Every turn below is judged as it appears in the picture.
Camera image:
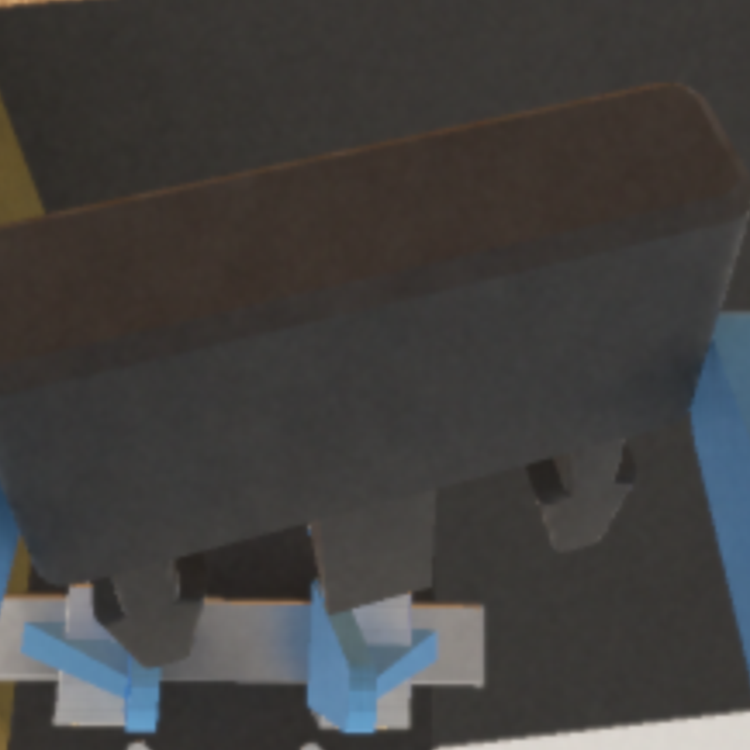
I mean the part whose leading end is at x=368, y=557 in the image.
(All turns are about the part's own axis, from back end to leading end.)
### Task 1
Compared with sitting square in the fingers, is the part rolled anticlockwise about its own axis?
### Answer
yes
